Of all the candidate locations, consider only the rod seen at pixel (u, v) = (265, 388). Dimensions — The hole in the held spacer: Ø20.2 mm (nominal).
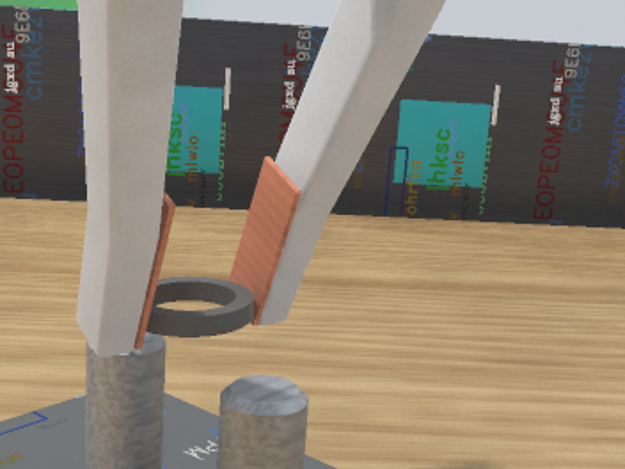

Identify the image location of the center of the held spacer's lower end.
(189,315)

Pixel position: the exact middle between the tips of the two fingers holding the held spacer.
(185,318)

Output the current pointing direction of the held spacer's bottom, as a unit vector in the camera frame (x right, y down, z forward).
[-0.04, 0.96, 0.27]

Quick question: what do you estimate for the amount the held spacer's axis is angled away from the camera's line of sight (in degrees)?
71

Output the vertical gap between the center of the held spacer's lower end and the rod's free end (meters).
0.0074

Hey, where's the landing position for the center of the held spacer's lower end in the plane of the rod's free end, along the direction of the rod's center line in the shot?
(188,347)

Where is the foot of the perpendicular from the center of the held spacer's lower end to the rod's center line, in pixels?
(267,353)

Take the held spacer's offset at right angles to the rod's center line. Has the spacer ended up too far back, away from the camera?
Yes
